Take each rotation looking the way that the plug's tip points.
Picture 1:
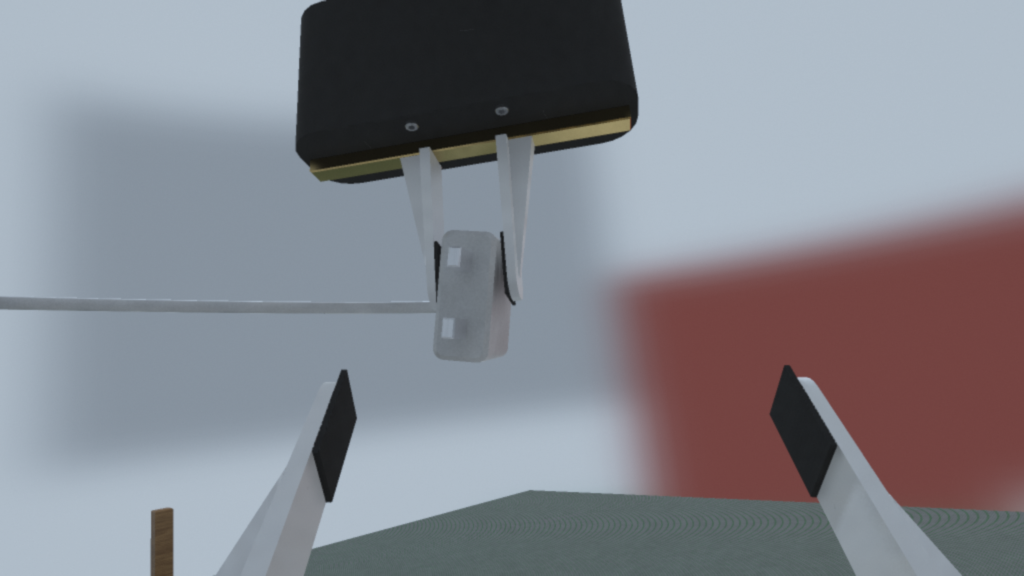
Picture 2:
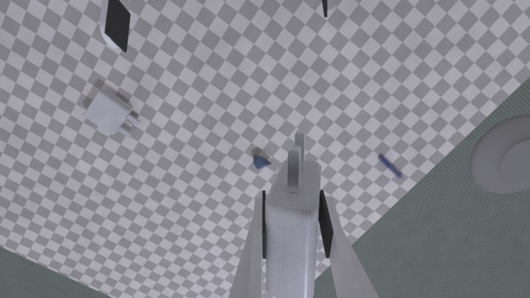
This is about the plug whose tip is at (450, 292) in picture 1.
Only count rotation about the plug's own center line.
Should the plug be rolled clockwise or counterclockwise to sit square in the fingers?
clockwise
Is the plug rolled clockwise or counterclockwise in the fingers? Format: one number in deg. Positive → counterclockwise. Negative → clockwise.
11.4
